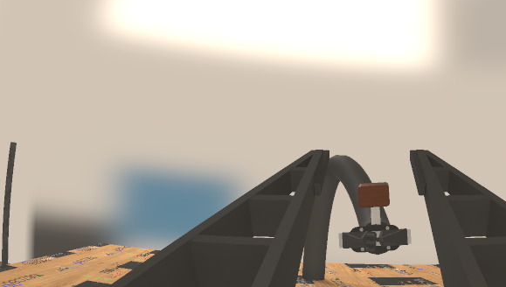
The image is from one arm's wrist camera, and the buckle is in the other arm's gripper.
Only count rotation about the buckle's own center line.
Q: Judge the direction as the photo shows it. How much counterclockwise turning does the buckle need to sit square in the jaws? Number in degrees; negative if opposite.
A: 6
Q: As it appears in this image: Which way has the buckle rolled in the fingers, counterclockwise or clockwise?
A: Clockwise
